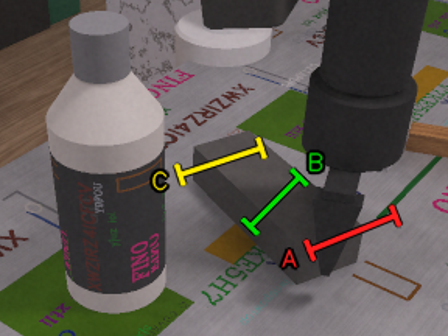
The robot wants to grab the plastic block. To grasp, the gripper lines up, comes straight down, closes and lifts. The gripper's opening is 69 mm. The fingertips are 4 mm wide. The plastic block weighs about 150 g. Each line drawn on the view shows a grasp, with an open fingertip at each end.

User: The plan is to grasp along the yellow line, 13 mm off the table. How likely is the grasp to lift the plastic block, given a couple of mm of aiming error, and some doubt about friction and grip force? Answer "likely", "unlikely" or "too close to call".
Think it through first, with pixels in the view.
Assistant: Open fingertips: (180, 174) and (261, 148)
Way in: clear.
The fingers overlap it by 15 mm from their tips.
Width at the pads: 45 mm
Once gripped, the pads press on it head-on.
Weight: about 150 g
Center of mass: (270, 201), 59 mm horizontally from the middle of where it's gripped
The pads can hold that.
Answer: likely
